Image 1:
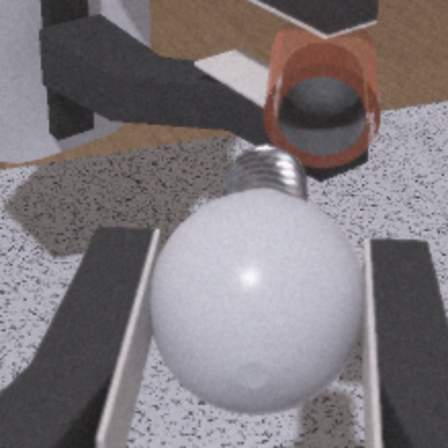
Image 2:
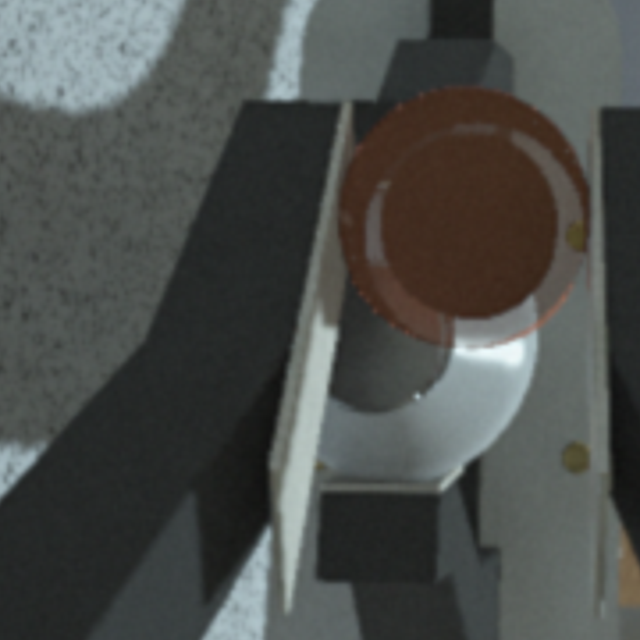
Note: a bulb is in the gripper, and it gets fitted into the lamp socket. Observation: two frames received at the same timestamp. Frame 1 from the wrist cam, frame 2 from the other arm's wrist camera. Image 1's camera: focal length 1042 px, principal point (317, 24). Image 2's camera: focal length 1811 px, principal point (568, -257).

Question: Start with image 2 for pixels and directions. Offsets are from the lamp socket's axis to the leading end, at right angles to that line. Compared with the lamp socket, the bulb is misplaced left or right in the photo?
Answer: Left
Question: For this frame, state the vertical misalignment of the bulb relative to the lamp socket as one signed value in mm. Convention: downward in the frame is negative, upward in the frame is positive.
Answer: -8.7 mm
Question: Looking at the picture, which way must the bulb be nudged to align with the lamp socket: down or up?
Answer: Up
